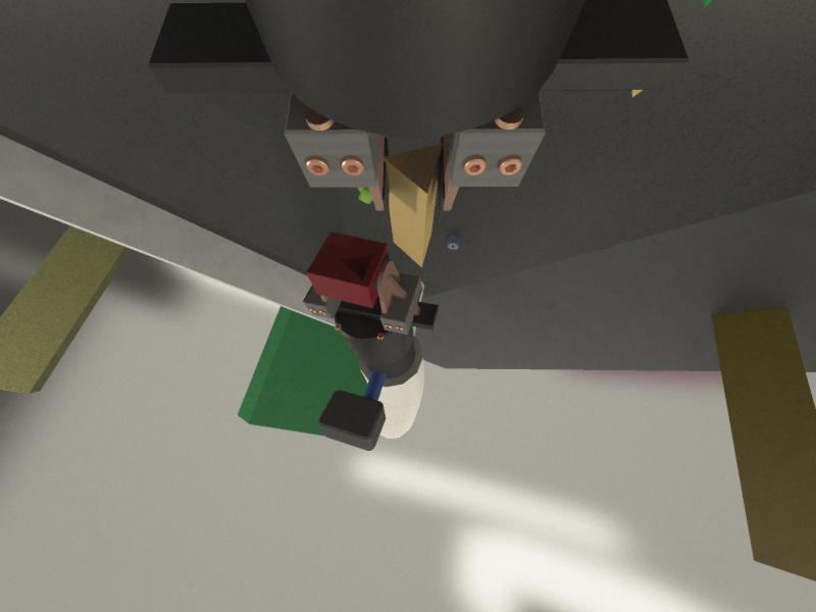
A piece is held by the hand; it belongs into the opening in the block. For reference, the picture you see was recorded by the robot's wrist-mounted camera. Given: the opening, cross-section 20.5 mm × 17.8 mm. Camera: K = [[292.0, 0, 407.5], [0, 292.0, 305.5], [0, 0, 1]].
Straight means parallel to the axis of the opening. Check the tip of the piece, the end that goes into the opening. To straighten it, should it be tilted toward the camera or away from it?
Toward the camera
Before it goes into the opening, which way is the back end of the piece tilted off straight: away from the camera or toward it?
The back end is tilted 15° toward the camera.
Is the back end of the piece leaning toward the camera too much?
Yes
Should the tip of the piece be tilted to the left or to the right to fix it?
The tip should be tilted to the left.
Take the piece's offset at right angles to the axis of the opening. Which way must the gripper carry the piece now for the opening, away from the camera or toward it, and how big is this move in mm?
Away from the camera, 12.9 mm.
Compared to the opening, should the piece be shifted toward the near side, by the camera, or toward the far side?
Toward the far side, 12.9 mm.
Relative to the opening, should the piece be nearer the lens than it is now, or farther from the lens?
Farther
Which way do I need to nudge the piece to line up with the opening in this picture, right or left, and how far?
Left, 31.0 mm
